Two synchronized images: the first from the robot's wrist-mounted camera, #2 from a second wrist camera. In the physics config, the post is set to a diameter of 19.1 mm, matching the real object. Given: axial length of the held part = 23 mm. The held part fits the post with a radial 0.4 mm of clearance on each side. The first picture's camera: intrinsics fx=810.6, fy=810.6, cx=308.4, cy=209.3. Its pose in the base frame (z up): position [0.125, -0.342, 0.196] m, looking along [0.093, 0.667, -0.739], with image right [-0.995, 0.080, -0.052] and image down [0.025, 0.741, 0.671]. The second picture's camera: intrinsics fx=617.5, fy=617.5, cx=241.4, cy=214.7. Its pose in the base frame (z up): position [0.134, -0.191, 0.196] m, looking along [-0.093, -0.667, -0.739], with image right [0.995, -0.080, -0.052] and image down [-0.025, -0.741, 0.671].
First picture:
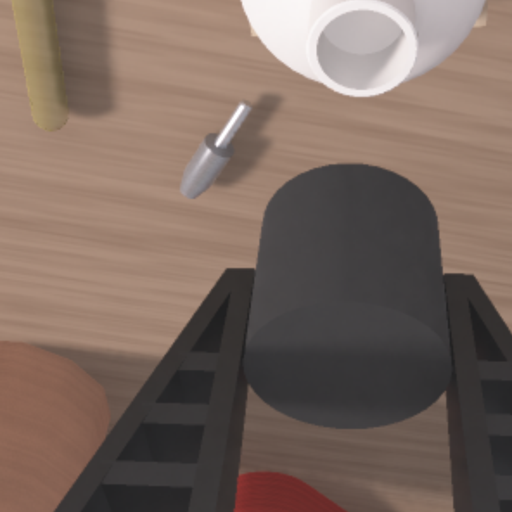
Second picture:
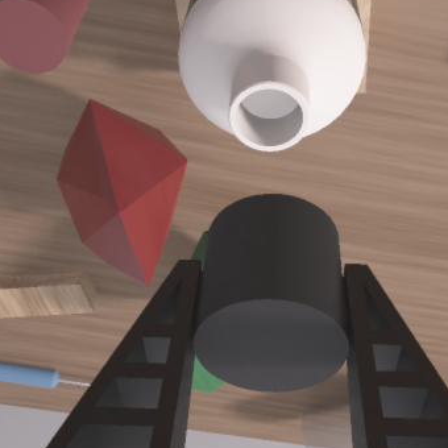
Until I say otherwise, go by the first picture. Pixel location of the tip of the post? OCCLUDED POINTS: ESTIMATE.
(362,51)
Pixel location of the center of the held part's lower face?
(349,230)
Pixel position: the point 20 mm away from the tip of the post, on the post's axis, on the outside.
(361,120)
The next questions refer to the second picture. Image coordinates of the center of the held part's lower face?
(272,242)
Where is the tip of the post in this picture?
(269,118)
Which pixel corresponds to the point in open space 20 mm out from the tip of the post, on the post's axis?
(267,172)
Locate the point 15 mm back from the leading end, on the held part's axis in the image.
(271,308)
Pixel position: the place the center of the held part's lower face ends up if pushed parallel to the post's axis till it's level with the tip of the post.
(275,112)
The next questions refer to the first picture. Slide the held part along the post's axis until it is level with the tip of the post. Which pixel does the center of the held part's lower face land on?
(353,60)
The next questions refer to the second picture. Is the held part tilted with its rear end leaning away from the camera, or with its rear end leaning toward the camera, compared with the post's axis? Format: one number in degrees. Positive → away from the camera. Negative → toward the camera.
0
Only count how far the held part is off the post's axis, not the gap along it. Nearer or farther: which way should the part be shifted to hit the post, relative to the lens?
Farther
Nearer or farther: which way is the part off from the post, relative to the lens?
Nearer
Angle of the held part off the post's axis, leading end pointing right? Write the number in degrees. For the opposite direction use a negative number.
0
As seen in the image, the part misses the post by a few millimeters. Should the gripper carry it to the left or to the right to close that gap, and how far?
To the left, 1.4 mm
